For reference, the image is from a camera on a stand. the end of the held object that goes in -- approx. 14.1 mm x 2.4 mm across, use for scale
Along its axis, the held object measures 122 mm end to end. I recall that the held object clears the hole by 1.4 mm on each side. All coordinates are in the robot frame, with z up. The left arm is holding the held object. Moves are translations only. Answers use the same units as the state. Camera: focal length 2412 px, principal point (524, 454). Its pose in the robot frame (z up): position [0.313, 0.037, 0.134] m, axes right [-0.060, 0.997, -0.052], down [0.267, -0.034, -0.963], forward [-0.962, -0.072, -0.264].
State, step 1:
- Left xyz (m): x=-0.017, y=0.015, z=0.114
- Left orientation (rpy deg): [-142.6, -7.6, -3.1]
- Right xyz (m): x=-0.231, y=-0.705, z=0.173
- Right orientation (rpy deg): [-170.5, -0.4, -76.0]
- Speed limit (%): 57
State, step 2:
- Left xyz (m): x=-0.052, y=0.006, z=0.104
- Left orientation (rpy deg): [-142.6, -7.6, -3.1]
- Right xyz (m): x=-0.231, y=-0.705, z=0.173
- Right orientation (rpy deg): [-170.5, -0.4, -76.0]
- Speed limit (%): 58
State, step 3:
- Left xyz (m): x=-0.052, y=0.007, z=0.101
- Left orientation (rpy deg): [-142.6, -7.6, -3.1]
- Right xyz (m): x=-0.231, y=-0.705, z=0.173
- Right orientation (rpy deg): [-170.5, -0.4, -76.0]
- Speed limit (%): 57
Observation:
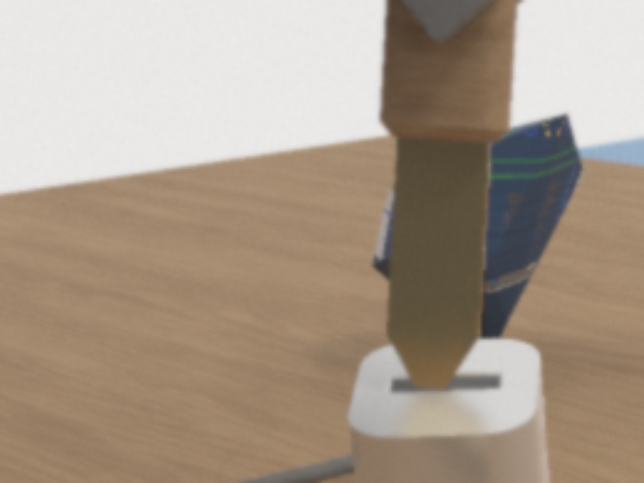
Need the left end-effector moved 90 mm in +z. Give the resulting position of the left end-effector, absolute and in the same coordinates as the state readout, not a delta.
x=-0.052, y=0.007, z=0.191
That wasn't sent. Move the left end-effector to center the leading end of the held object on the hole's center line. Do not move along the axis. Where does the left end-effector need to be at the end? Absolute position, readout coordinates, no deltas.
x=-0.055, y=0.009, z=0.102
